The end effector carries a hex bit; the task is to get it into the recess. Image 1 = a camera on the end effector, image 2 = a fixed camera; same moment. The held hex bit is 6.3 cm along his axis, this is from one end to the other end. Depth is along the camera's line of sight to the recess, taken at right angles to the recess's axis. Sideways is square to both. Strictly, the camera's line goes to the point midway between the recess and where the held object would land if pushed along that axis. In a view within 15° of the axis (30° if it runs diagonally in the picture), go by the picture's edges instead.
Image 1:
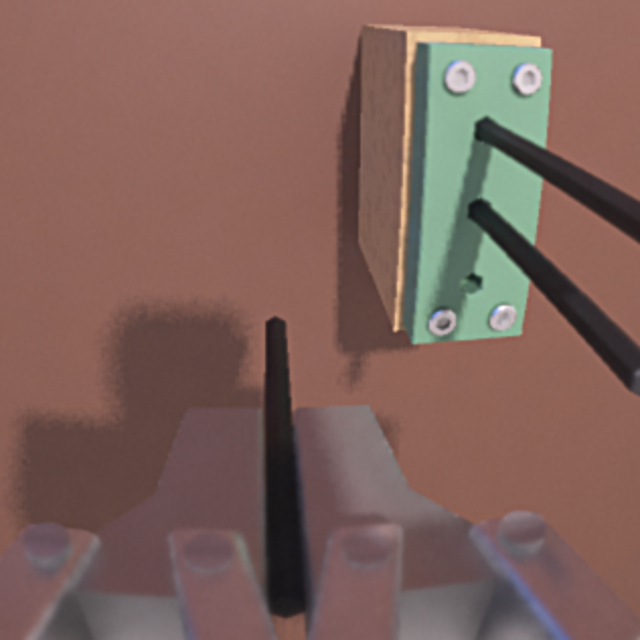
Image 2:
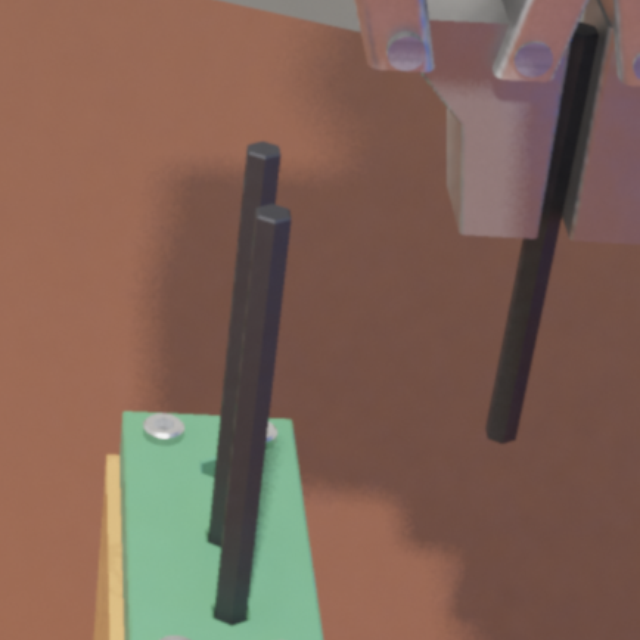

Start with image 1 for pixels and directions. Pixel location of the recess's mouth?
(472, 284)
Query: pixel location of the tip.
(275, 326)
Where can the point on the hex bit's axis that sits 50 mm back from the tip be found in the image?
(282, 520)
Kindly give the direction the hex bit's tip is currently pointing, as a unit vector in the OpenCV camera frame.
[-0.05, -0.25, 0.97]
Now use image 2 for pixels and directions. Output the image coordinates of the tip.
(500, 435)
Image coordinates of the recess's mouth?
(217, 467)
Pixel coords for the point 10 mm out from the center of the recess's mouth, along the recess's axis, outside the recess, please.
(223, 407)
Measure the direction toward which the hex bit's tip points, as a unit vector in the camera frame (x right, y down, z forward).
[-0.03, 0.84, 0.54]
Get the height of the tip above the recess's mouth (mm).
4.4 mm
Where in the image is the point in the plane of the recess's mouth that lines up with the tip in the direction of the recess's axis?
(495, 461)
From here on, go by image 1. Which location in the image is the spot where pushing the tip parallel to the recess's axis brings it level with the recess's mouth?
(274, 315)
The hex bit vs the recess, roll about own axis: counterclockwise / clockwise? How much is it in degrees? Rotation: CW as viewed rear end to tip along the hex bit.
Clockwise, 1°
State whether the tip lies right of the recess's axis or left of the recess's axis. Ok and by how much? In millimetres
Left, 37.6 mm
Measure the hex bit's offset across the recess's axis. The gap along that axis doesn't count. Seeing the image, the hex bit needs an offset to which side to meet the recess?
The right
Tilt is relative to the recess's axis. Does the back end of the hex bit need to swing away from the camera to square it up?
Yes
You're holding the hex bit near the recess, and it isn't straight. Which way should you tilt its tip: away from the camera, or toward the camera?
toward
